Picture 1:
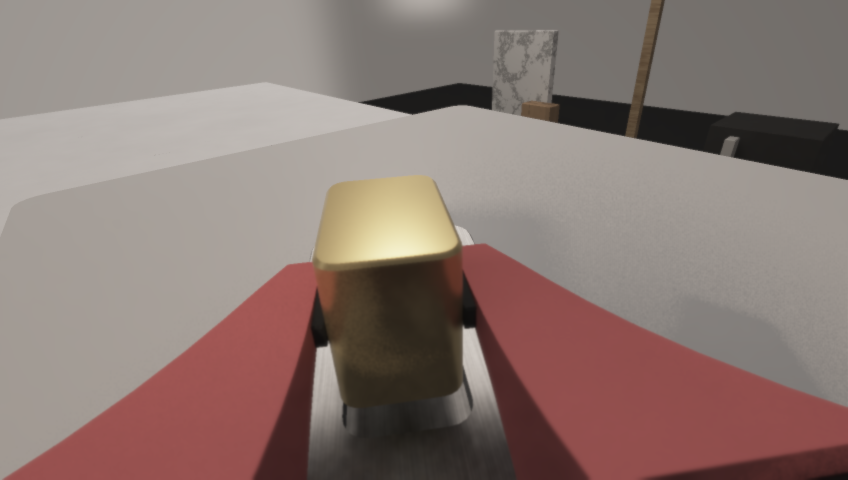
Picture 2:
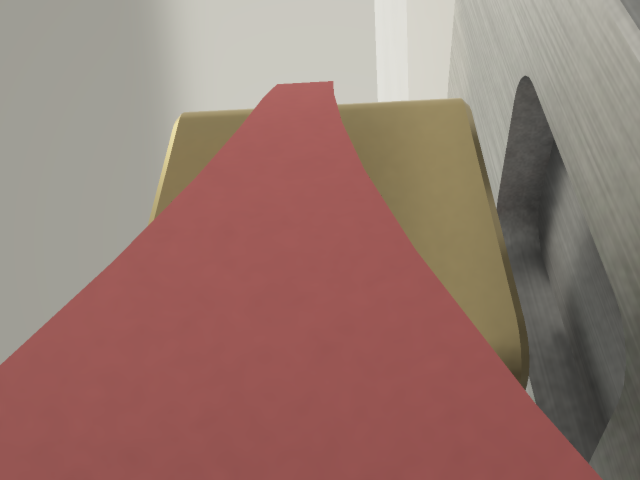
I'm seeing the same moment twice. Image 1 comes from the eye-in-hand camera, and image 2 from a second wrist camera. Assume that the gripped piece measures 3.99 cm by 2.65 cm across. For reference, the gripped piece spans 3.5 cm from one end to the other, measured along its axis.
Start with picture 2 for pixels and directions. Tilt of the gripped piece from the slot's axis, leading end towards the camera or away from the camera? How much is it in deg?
0°
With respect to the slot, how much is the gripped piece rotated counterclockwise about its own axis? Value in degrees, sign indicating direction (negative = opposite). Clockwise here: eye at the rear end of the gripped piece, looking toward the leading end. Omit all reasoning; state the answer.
0
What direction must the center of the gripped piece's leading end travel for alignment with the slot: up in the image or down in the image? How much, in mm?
Up, 1 mm
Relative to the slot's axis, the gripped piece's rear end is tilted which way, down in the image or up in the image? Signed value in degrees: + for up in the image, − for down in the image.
0
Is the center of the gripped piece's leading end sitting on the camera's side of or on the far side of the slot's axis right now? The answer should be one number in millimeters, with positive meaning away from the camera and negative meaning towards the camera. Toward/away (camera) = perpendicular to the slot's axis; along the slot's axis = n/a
1
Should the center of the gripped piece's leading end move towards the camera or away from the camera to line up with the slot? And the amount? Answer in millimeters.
Towards, 1 mm
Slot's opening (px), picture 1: (402, 356)
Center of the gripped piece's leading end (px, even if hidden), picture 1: (397, 337)
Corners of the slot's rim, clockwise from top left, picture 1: (347, 310), (444, 298), (479, 421), (340, 442)
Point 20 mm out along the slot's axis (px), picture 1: (396, 294)
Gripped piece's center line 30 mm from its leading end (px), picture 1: (386, 231)
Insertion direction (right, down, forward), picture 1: [0.05, 0.88, 0.47]
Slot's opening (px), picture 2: (541, 272)
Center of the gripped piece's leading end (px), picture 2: (481, 279)
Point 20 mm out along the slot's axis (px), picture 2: (363, 279)
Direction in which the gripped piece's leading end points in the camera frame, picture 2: [1.00, -0.04, -0.05]
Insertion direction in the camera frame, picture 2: [1.00, -0.04, -0.05]
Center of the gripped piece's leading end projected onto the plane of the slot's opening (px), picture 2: (540, 277)
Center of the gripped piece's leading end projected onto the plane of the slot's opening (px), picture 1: (399, 357)
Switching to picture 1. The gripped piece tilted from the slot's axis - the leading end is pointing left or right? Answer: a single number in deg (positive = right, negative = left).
0
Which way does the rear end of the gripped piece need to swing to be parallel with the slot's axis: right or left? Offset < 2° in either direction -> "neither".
neither
